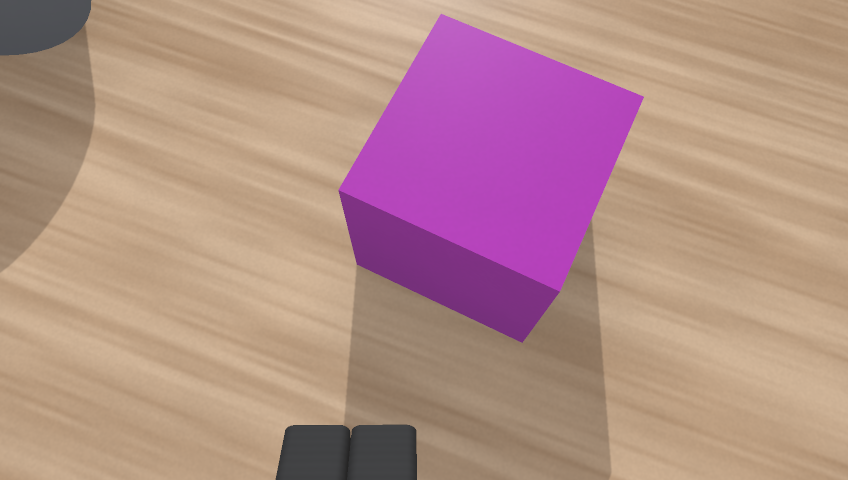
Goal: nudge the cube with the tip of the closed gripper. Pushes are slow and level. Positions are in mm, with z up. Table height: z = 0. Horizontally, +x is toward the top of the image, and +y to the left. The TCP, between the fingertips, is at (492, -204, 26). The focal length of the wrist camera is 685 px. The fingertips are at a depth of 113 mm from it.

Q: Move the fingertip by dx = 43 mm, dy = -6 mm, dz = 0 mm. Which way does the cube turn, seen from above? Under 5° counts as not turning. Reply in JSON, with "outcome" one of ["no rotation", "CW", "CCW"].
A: {"outcome": "CW"}

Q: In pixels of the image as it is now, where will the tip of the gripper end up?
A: (392, 208)

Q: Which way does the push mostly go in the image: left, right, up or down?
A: up
